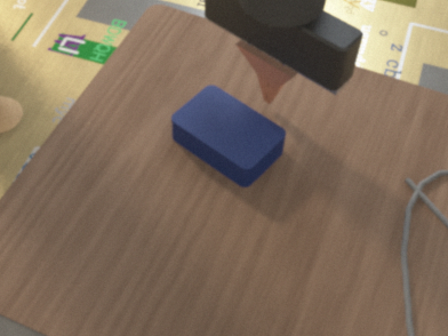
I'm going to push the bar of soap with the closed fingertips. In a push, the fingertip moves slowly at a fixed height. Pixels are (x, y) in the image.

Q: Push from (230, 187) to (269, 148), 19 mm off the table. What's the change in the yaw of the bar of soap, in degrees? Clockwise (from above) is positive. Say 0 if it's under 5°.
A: -30
